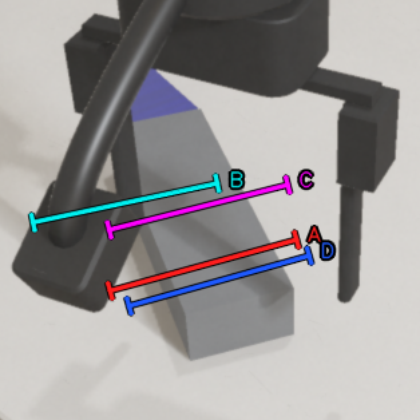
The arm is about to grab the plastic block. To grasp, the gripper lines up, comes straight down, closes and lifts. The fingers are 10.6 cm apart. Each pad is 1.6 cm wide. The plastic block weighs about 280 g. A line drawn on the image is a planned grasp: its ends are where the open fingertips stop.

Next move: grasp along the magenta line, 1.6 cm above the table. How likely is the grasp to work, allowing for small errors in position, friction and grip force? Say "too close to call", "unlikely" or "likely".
likely
